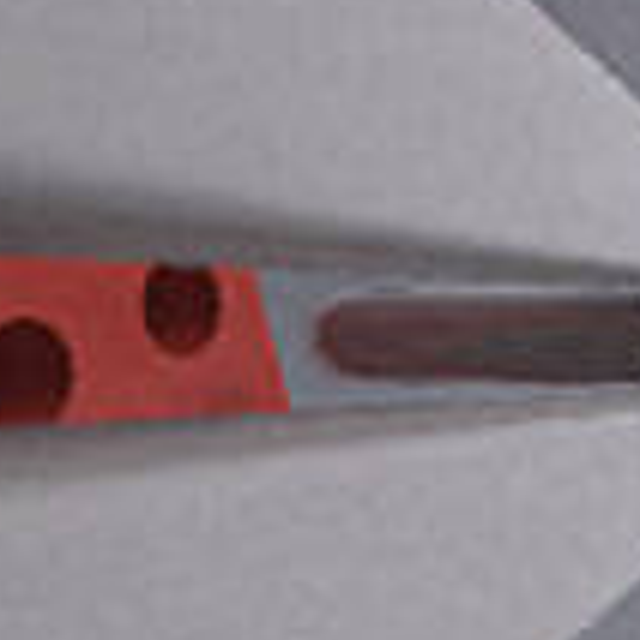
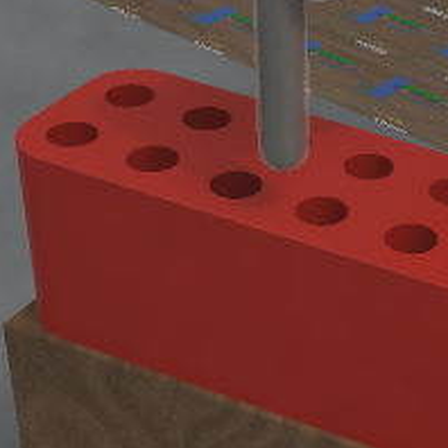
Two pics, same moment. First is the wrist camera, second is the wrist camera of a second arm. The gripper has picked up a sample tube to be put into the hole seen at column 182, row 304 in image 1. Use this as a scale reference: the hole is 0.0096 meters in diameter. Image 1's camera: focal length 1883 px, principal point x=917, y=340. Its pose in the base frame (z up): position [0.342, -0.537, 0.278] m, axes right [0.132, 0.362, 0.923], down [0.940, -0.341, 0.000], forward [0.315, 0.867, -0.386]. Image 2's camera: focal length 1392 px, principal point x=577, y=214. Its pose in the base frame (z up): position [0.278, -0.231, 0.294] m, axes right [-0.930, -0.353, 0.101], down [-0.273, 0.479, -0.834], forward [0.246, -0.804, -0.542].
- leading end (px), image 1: x=319, y=336
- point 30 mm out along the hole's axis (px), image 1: x=465, y=301
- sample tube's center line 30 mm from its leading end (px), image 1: x=609, y=339
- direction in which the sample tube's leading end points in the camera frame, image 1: [-0.92, -0.01, 0.39]
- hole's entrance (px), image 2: x=321, y=211
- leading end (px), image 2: x=284, y=169
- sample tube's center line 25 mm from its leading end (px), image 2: x=281, y=39
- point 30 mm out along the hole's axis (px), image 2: x=322, y=61
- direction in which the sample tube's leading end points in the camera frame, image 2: [-0.10, 0.84, 0.54]
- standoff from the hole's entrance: 9.8 mm
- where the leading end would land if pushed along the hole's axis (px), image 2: x=284, y=216
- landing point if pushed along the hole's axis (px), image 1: x=232, y=337
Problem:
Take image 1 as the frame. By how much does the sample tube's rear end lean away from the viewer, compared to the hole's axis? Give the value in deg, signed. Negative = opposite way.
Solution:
0
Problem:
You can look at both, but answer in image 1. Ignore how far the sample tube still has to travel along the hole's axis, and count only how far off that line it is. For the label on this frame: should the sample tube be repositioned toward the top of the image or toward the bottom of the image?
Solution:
Top
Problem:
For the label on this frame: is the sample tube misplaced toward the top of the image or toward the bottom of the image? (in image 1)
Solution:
Bottom
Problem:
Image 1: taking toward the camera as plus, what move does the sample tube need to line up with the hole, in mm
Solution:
+6.0 mm
